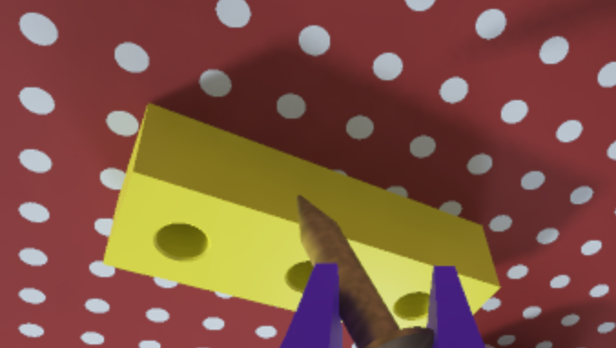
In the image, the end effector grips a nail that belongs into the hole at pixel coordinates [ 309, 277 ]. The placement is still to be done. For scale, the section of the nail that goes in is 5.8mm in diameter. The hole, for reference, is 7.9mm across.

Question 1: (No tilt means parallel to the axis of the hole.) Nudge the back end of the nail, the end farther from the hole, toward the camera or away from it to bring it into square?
Away from it
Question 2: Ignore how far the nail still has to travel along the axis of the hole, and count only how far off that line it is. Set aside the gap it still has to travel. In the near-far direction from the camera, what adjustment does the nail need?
Move it farther from the camera.
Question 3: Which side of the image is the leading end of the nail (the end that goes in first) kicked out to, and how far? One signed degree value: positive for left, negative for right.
18°
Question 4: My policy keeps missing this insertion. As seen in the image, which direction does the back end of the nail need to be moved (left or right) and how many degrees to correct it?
Left, 18 degrees
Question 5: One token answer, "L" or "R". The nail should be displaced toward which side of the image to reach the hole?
R
